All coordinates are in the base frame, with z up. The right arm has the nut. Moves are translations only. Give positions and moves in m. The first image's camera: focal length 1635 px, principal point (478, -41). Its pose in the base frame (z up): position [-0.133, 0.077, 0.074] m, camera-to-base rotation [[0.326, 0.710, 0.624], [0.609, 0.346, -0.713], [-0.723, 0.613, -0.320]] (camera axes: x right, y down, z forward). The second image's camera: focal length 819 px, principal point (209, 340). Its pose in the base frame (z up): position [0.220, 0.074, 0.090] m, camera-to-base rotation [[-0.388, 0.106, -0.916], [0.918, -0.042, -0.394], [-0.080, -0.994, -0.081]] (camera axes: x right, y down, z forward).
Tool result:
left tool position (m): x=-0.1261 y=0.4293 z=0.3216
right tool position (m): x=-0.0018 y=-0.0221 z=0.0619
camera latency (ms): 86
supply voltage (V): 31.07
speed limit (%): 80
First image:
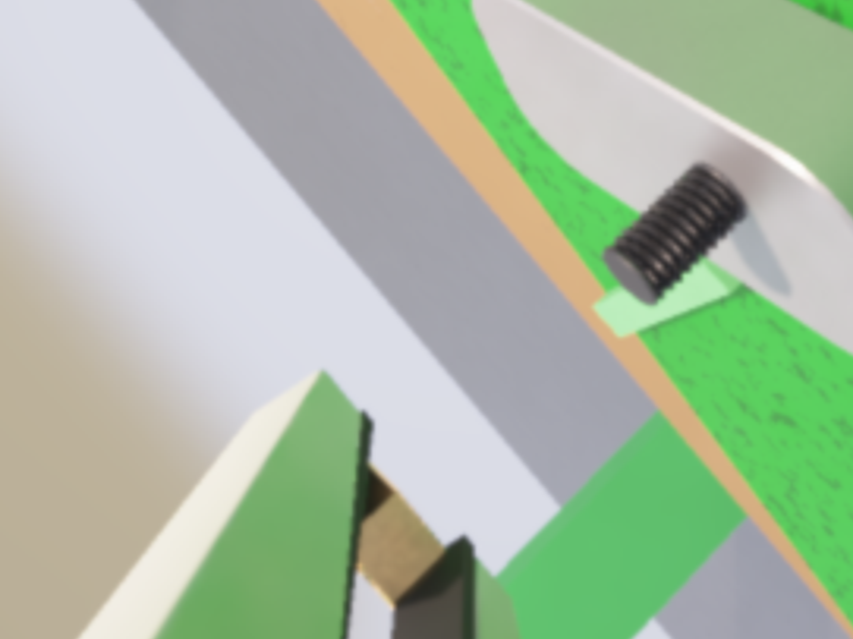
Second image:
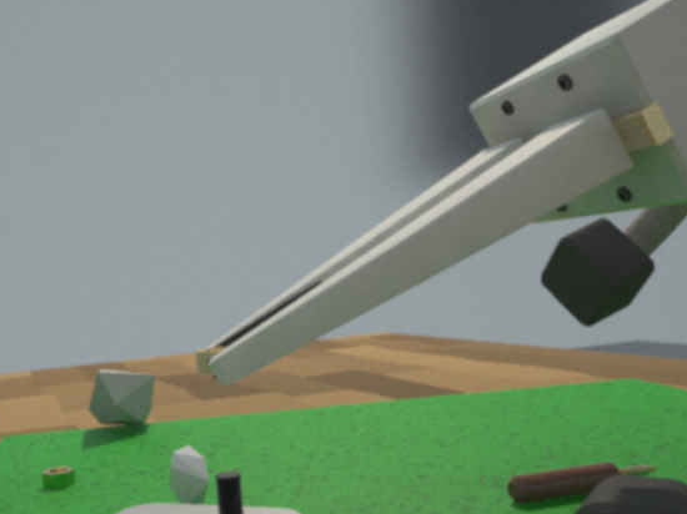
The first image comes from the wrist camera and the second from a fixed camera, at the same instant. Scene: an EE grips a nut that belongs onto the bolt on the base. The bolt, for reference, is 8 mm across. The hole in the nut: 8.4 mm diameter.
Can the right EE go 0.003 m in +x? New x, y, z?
x=0.0012 y=-0.0221 z=0.0619
